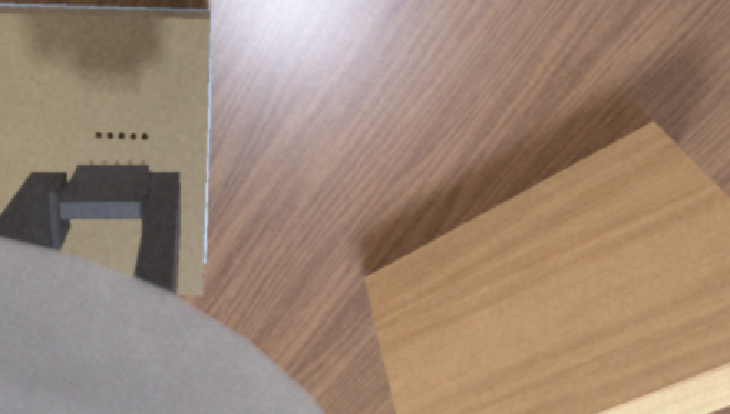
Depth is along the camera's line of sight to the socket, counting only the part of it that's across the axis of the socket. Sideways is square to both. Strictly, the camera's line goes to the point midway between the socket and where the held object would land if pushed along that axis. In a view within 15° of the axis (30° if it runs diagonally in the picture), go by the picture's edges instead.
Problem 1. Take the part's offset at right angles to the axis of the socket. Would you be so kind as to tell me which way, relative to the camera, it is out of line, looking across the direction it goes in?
Away from the camera

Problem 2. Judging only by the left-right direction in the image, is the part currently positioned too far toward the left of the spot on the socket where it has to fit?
No

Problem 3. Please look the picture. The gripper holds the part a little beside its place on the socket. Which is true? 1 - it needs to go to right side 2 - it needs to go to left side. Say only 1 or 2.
2

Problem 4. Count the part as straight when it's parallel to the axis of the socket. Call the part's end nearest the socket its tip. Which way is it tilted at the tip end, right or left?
left

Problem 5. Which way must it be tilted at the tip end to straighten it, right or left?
right
